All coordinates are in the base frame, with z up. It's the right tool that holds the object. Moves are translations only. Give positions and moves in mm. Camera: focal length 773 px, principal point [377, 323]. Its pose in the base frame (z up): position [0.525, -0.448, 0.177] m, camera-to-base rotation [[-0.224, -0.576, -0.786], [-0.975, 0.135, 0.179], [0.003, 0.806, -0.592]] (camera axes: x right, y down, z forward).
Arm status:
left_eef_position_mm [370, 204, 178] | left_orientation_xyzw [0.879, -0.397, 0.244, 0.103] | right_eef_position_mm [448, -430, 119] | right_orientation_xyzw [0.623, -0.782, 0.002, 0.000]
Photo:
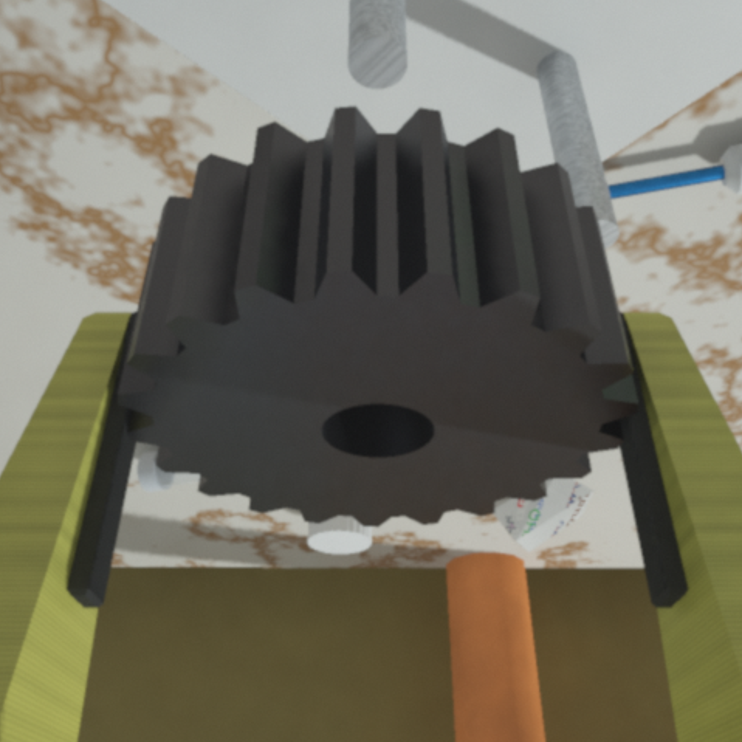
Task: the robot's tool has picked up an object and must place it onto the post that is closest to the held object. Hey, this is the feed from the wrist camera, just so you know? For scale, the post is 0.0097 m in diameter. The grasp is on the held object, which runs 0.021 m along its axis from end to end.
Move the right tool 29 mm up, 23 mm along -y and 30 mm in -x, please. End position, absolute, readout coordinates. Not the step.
[418, -453, 148]

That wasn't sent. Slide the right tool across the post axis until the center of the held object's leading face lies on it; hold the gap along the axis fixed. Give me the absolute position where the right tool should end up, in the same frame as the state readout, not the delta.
[449, -430, 119]
